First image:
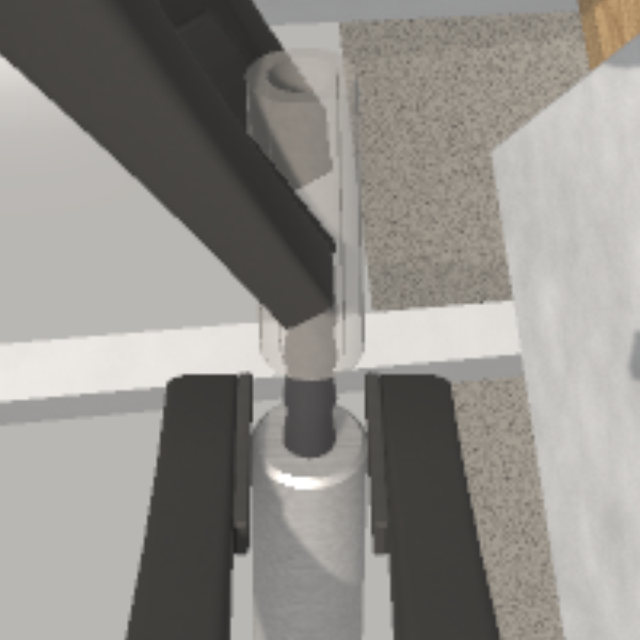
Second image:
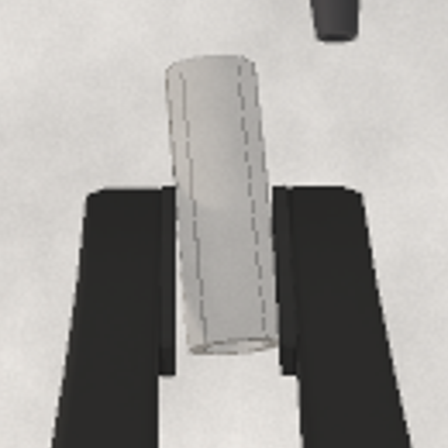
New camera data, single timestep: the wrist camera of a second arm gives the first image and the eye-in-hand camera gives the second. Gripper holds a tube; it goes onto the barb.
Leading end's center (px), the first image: [312, 347]
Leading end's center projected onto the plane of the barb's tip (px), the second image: [209, 38]
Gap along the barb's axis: 2.9 mm
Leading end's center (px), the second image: [209, 67]
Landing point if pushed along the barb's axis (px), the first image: [312, 374]
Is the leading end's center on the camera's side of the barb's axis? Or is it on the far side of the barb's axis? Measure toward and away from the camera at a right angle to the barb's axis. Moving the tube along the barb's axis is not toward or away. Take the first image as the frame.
Camera's side
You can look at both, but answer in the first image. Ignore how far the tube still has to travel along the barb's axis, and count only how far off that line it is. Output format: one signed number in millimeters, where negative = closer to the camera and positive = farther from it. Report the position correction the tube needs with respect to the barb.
12.2
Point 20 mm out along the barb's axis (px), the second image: [346, 253]
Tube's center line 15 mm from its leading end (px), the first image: [306, 190]
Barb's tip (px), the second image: [336, 37]
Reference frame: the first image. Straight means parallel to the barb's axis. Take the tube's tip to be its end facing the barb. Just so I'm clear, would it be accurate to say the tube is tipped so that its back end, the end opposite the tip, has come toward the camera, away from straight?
No
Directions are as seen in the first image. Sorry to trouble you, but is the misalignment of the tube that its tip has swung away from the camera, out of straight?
No
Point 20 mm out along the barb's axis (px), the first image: [312, 88]
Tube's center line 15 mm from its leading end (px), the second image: [224, 228]
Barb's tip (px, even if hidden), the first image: [310, 276]
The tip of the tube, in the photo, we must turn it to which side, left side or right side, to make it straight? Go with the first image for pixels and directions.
left
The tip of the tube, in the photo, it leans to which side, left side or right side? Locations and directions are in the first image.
right
